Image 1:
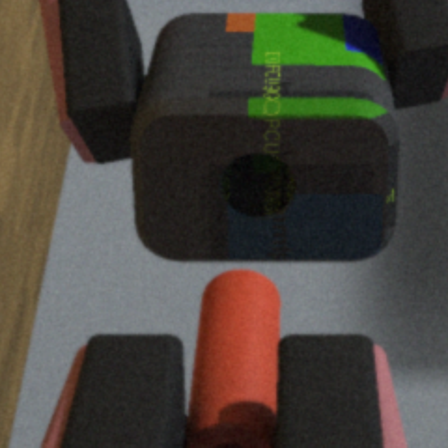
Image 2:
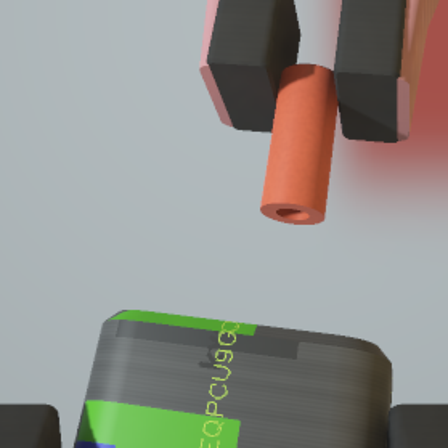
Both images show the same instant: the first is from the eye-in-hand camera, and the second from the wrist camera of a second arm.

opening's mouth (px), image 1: [257, 187]
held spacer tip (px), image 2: [292, 214]
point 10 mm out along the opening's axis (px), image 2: [271, 269]

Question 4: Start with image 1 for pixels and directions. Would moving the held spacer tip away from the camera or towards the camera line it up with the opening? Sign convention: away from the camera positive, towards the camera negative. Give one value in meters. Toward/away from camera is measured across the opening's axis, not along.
-0.003

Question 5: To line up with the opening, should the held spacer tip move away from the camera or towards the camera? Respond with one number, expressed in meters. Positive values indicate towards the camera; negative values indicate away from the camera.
+0.003
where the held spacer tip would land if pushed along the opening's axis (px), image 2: [273, 348]
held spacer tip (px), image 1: [241, 301]

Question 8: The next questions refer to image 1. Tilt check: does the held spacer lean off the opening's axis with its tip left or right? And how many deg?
0°
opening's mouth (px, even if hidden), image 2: [260, 342]
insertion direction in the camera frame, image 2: [-0.14, 0.85, -0.51]
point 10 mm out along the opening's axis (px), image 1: [255, 232]
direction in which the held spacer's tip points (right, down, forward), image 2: [-0.14, 0.85, -0.51]
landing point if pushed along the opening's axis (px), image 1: [247, 206]
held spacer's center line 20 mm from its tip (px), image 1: [231, 434]
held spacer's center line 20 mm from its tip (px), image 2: [308, 95]

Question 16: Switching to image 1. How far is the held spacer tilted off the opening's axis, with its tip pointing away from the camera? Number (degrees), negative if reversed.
0

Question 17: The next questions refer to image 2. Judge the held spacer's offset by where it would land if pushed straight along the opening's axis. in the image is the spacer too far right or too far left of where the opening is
too far right

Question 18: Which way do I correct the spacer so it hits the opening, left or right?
left
